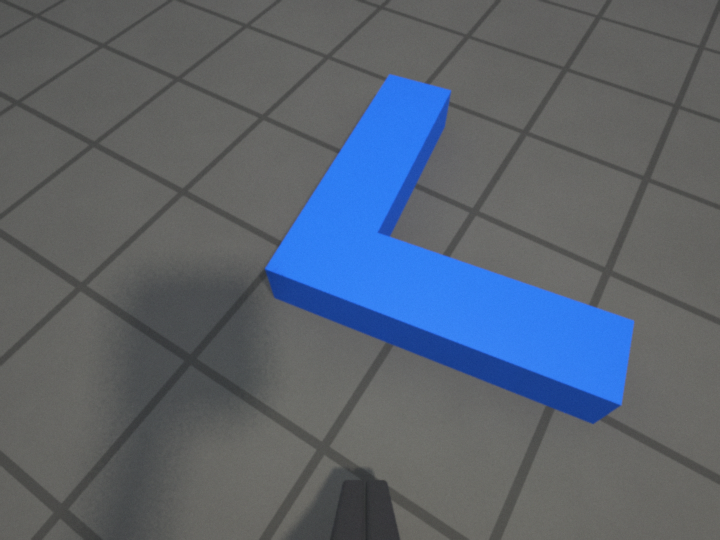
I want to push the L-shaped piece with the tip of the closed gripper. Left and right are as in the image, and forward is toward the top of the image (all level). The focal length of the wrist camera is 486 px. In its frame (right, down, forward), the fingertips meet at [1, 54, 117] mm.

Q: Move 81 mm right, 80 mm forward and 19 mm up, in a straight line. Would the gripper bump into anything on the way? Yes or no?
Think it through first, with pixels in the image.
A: Path of the gripper's tip: [365, 495] to [638, 188]
Height above the table: 8 mm to 27 mm
After 43 mm, a finger hits the L-shaped piece at [502, 358].
Answer: Yes

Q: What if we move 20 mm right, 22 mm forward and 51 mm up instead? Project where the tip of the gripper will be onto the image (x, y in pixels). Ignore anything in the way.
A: [478, 317]

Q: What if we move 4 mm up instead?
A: [365, 493]

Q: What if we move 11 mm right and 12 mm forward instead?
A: [407, 442]

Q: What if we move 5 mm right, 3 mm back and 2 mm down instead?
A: [386, 512]

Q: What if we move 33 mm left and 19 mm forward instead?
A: [237, 415]
